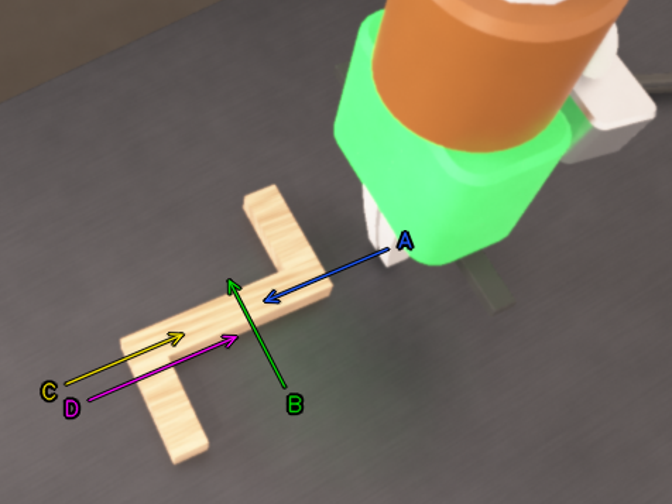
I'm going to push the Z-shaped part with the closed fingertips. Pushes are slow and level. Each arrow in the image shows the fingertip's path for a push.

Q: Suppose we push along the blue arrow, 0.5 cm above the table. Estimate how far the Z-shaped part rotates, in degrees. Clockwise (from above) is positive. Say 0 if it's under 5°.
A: 0
